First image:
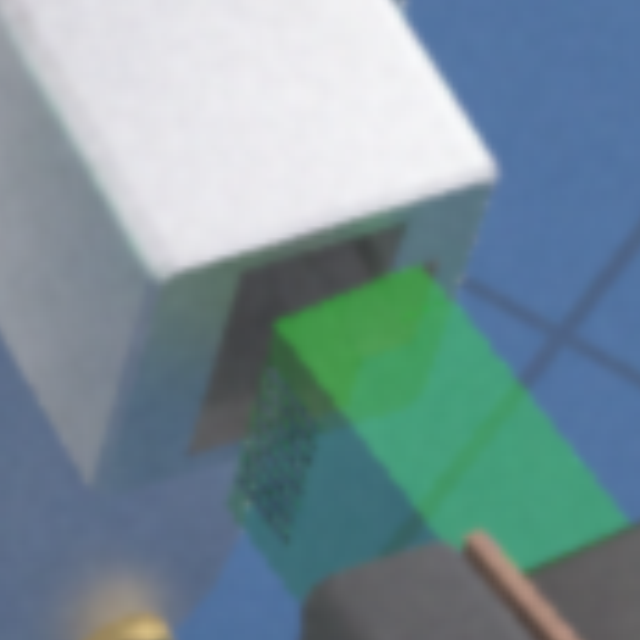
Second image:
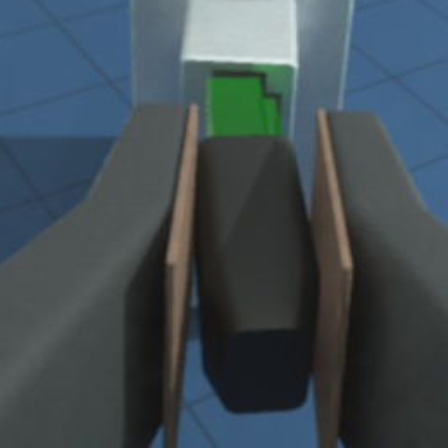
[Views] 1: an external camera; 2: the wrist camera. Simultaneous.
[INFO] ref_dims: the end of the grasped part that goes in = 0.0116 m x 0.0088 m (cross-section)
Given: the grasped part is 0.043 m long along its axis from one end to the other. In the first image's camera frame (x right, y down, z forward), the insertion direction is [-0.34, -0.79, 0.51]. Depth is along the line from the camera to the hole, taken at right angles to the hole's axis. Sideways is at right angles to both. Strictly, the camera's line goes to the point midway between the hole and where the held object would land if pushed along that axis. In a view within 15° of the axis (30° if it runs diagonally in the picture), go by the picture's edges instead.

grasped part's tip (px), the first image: (318, 383)
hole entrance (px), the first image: (295, 340)
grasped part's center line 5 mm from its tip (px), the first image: (389, 475)
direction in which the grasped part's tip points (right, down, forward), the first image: [-0.44, -0.75, 0.50]
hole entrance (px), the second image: (237, 108)
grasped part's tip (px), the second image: (231, 114)
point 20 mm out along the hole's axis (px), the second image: (233, 209)
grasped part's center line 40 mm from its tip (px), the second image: (263, 347)
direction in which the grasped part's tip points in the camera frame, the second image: [-0.14, -0.55, 0.82]
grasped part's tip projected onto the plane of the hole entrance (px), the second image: (232, 101)
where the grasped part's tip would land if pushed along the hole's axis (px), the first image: (285, 327)
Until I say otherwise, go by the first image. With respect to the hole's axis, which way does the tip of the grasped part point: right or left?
left
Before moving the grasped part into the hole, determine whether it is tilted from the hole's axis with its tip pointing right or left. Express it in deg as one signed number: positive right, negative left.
-6
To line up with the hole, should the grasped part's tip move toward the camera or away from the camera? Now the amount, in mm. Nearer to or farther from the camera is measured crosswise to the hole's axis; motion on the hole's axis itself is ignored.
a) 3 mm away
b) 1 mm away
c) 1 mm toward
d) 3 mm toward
b
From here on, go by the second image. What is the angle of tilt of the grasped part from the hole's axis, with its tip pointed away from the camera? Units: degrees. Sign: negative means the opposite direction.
1
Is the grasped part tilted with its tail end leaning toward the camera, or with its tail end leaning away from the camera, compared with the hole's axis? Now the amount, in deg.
toward, 1°
